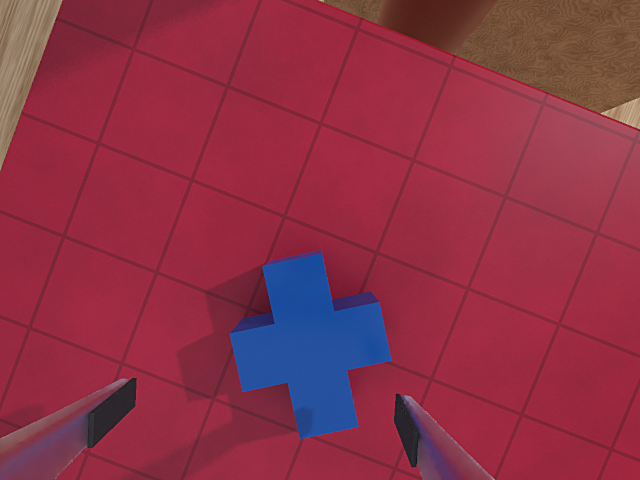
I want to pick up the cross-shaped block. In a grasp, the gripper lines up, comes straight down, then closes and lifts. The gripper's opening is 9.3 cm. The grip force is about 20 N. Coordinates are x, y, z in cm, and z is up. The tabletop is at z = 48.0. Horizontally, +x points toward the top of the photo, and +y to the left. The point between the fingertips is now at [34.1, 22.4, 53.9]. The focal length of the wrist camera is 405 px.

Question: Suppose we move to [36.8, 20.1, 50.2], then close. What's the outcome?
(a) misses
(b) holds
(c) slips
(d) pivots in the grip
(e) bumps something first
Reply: b

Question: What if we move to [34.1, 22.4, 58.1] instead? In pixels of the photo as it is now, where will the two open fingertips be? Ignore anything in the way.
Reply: [64, 457] and [424, 478]

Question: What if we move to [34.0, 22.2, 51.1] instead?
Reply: [172, 367] and [388, 380]

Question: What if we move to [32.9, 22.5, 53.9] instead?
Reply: [135, 424] and [392, 440]
